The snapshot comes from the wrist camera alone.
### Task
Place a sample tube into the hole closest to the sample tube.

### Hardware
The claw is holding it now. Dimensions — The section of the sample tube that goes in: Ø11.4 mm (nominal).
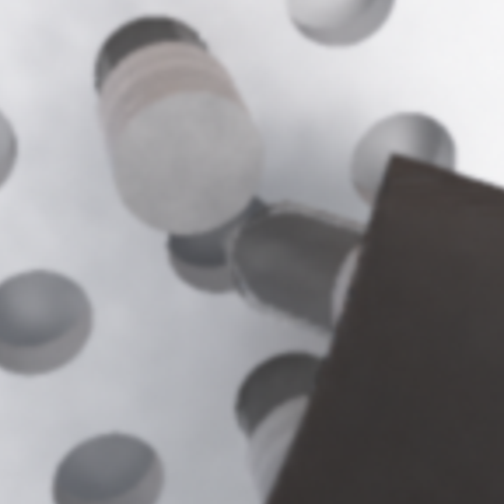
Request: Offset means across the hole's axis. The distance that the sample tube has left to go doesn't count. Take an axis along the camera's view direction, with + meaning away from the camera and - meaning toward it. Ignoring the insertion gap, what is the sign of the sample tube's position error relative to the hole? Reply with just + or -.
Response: -
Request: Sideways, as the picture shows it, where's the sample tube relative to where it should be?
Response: Too far right
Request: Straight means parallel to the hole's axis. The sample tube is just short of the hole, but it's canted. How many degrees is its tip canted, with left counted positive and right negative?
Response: +20.8°
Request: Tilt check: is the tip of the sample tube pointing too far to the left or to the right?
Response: left
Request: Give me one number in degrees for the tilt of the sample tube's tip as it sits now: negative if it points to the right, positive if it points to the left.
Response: +20.8°
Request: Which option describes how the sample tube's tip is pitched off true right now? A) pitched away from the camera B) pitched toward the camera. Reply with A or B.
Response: A
